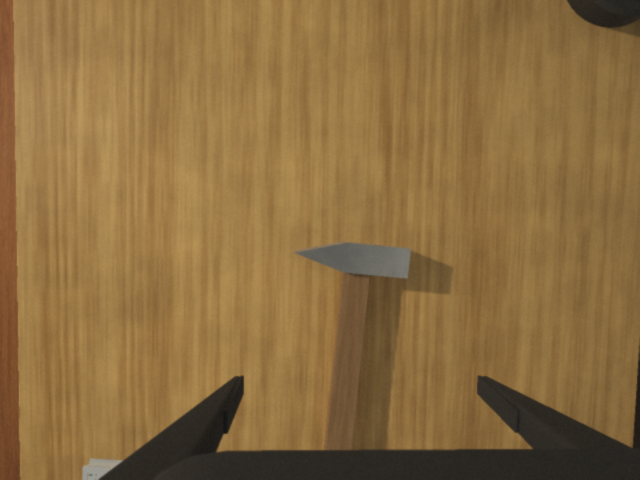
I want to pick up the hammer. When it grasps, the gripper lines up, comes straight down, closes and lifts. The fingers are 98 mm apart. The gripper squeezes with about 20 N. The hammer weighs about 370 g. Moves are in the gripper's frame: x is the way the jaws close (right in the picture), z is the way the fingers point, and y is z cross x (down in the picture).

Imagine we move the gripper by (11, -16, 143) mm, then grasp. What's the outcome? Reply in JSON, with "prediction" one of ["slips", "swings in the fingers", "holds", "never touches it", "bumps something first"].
{"prediction": "holds"}

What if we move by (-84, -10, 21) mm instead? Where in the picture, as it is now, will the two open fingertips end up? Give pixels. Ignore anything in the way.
(72, 343) and (281, 344)

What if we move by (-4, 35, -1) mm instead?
(233, 467) and (465, 466)

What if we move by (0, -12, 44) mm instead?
(260, 326) and (439, 326)
